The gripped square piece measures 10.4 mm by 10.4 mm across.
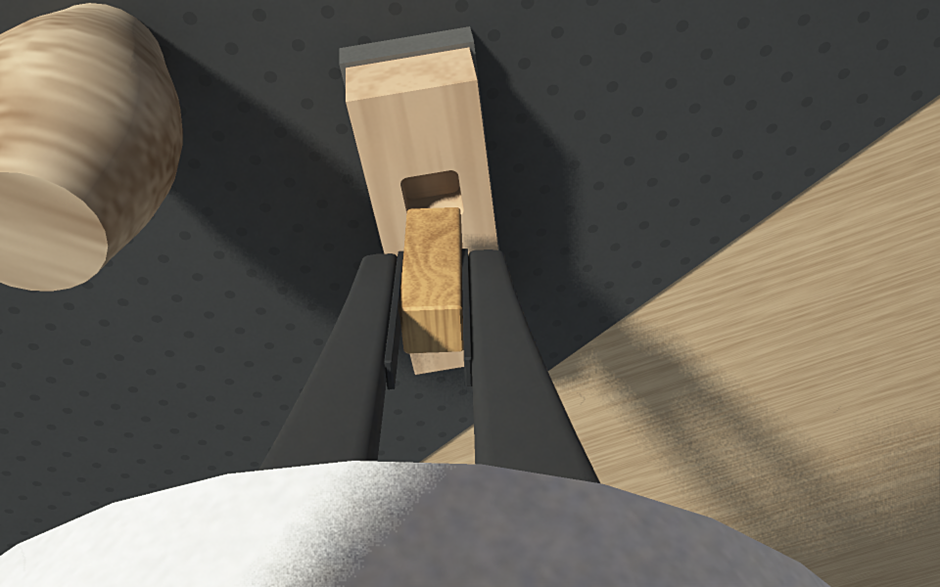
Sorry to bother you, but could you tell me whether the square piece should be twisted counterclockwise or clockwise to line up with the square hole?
Counterclockwise
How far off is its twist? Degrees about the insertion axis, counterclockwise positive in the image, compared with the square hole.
-5
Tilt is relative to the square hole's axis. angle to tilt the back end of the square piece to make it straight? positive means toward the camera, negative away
-5°
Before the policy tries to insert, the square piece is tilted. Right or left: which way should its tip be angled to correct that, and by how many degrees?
Left, 5 degrees
